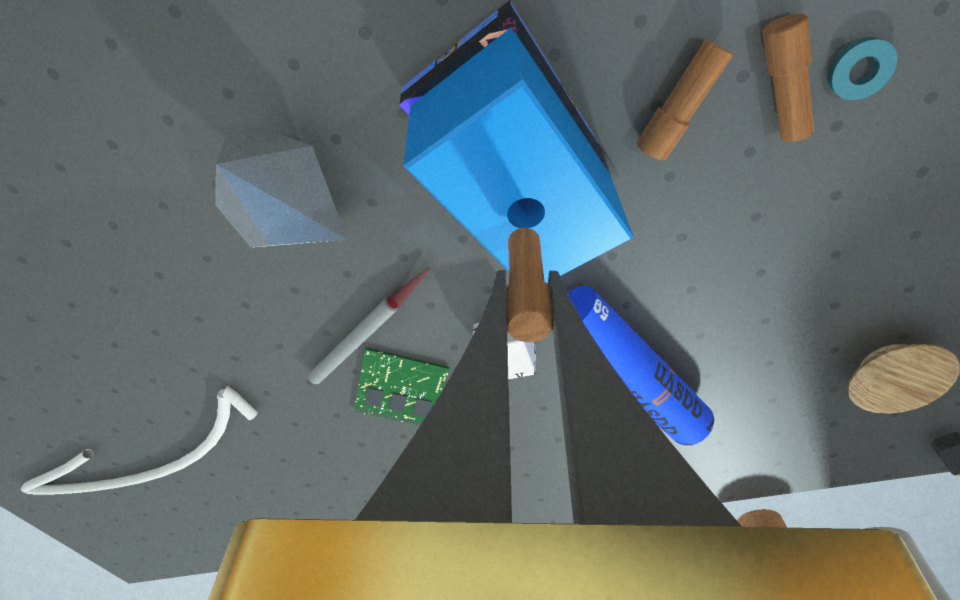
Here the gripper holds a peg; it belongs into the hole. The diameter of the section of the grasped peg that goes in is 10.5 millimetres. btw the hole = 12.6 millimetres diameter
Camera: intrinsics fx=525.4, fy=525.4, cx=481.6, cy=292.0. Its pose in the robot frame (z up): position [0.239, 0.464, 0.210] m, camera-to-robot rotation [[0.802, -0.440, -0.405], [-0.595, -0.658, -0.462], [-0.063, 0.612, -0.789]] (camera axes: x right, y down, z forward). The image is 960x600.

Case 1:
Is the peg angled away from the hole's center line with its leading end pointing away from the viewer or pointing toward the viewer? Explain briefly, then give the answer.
Leading end at [524, 241]
30 mm back along its center line: [528, 303]
If it were straight, that would be at [534, 308]
The difference has a component of 6.1 px toward the viewer
At about 2.35 px/mm, that's 6.1 / 2.35 = 2.6 mm
Its tail end leans asin(2.6 / 30) = 5° that way, so its leading end points away from the viewer
So: away
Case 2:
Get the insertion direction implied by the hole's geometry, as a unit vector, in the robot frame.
[0.00, 0.17, -0.98]
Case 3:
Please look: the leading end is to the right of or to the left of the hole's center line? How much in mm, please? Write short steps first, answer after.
Leading end at [524, 241], hole at [526, 213]
Gap along the axis ≈ 7.1 mm
Pushed straight in, it lands at [521, 227]
Its miss has a component of 6.1 px to the left
Scale that way ≈ 3.02 px/mm
Offset = 6.1 / 3.02 = 2.0 mm
So: 2.0 mm left
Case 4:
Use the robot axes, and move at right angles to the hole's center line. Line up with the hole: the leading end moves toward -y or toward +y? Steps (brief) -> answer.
Move to the right ≈ 2.0 mm, along [0.90, -0.44, -0.08]
Move away from the viewer ≈ -5.4 mm, along [-0.44, -0.88, -0.16]
y: 2.0 × -0.44 + -5.4 × -0.88 = 3.9 mm
So: +y
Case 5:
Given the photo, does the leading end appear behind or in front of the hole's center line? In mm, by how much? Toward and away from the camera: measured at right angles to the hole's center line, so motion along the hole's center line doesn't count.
5.4 mm behind
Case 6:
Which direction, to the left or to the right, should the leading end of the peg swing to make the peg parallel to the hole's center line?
left
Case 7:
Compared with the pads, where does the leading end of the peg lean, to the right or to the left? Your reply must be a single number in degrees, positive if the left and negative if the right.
0
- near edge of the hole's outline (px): [523, 198]
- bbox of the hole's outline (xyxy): [507, 198, 545, 228]
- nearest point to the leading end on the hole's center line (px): [528, 227]
